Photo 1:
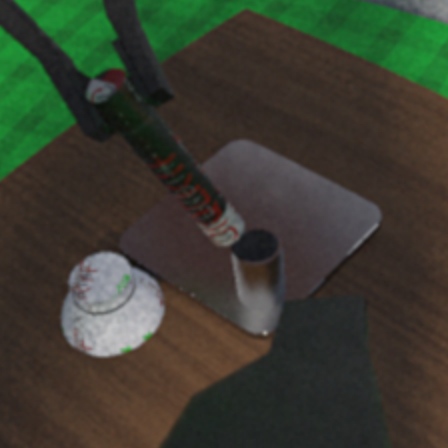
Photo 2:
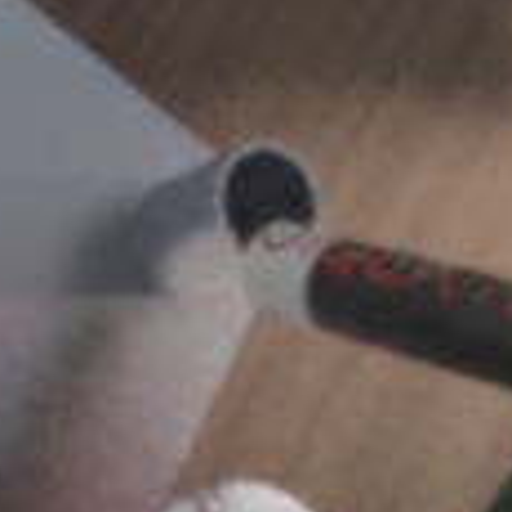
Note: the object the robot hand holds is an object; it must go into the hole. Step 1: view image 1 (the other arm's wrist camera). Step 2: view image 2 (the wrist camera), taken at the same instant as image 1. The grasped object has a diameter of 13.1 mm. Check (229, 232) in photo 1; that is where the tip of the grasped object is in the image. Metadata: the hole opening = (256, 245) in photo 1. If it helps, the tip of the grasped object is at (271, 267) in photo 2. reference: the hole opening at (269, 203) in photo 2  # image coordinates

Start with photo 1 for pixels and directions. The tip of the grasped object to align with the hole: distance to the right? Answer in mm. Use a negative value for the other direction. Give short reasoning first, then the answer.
Leading end at (229, 232), hole at (256, 245)
Gap along the axis ≈ 3.7 mm
Pushed straight in, it lands at (230, 239)
Its miss has a component of 25.3 px to the left
Scale that way ≈ 2.75 px/mm
Offset = 25.3 / 2.75 = 9.2 mm
Answer: 9.2

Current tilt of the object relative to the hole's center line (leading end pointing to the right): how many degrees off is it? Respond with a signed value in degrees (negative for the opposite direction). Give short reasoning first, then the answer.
Leading end at (229, 232)
50 mm back along its center line: (161, 150)
If it were straight, that would be at (214, 128)
The difference has a component of 55.2 px to the left
At about 3.17 px/mm, that's 55.2 / 3.17 = 17.4 mm
Its rear end leans asin(17.4 / 50) = 20° that way, so its leading end points to the right
Answer: 20

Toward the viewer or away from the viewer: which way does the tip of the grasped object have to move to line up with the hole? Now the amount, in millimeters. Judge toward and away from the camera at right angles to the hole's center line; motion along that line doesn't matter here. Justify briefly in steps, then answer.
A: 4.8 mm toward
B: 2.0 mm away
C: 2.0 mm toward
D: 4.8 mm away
Photo 1: leading end at (229, 232), hole at (256, 245)
Photo 2: leading end at (271, 267), hole at (269, 203)
Let g be the gap along the axis, d the offset away from photo 1's camera, and s the offset to the right in photo 1
s ≈ -9.2 mm
In photo 1 it looks 5.9 mm out along the axis: 0.66 g + 0.75 d + 0.02 s = 5.9
In photo 2 it looks -2.9 mm out along the axis: 0.55 g - 0.83 d + 0.1 s = -2.9
Solving: g = 3.7 mm, d = 4.8 mm
Answer: A

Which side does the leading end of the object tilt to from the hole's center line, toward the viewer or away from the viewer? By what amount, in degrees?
away, 4°
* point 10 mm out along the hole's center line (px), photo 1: (254, 226)
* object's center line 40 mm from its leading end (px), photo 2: (474, 324)
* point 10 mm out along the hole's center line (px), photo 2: (306, 188)
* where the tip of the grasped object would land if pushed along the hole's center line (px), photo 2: (258, 271)
